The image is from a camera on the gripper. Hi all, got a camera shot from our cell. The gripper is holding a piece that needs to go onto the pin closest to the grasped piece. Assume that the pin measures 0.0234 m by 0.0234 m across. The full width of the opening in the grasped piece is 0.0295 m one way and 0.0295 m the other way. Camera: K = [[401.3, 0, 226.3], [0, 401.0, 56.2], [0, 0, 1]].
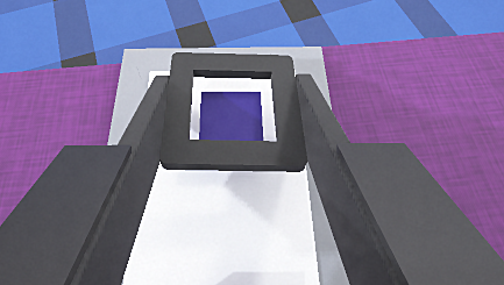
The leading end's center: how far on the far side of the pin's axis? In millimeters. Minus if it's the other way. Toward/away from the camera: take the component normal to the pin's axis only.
0
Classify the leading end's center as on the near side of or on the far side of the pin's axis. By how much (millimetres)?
0 mm
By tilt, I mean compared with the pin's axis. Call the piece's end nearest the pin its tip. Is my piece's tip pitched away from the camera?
No.
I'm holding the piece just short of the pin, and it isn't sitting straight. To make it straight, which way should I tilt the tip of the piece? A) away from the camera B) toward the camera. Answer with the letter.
A
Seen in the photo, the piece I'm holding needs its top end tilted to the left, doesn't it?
Yes
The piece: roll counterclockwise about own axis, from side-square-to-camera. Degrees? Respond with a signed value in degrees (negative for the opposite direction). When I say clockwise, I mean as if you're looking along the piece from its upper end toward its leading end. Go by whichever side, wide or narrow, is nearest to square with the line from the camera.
5
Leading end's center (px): (232, 110)
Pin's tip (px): (231, 118)
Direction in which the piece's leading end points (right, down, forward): [-0.04, 0.67, 0.75]
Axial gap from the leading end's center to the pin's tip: 8 mm
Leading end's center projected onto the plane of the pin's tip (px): (232, 119)
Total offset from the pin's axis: 1 mm
